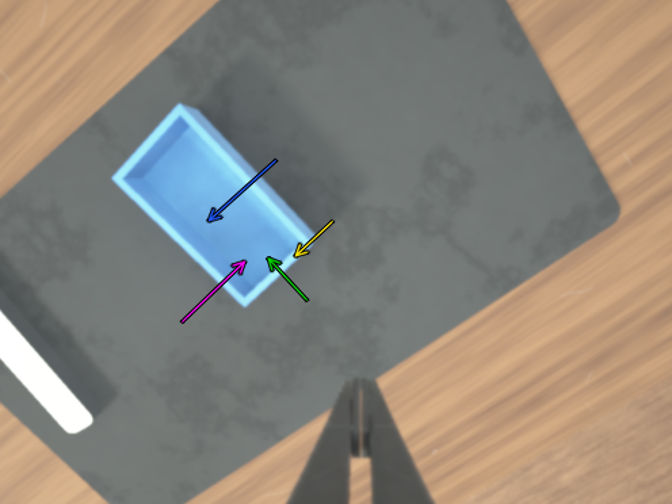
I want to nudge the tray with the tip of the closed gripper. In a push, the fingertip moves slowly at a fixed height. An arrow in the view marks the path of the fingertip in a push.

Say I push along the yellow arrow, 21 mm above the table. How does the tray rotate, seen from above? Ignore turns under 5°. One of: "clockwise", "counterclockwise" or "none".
clockwise
